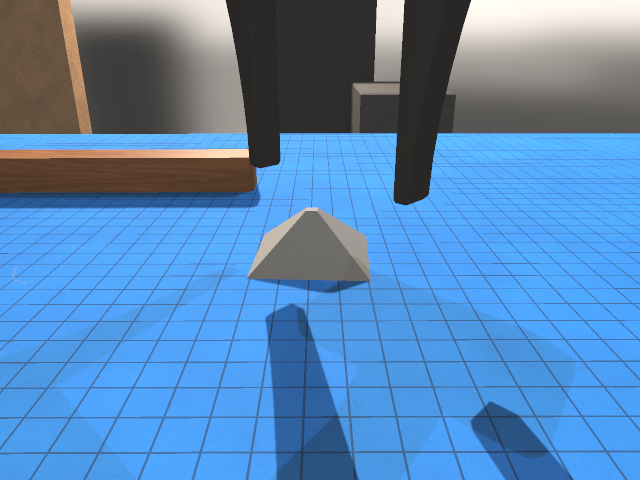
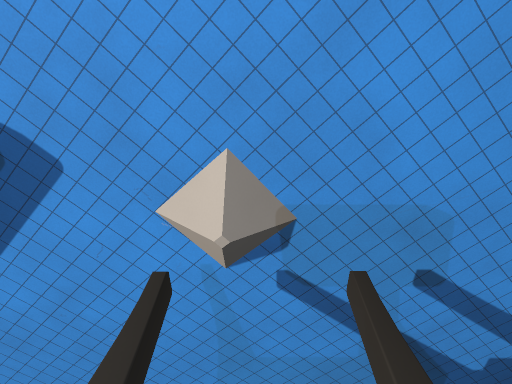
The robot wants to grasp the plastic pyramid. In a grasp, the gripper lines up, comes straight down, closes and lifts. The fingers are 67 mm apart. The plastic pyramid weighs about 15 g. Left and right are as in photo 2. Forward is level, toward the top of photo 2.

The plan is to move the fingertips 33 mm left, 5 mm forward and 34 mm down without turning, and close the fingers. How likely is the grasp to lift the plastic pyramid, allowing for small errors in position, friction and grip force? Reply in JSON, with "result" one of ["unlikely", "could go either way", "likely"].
{"result": "unlikely"}

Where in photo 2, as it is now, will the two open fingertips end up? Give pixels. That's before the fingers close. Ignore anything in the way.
(116, 220) and (259, 219)
